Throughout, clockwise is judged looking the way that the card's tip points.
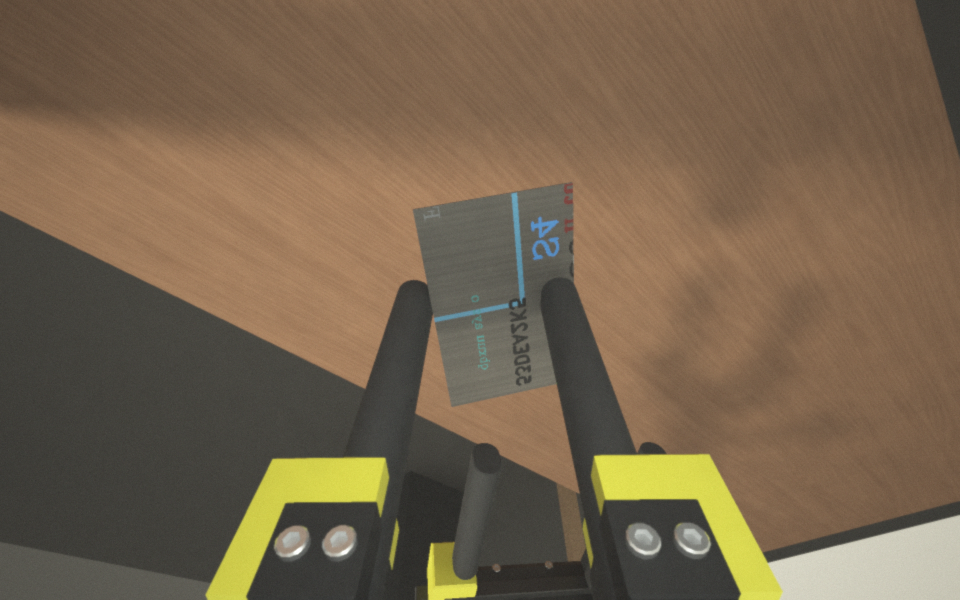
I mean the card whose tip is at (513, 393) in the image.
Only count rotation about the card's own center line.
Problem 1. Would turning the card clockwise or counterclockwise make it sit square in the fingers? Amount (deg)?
Clockwise, 11°
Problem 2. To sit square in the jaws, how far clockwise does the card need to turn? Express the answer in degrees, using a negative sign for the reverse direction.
11
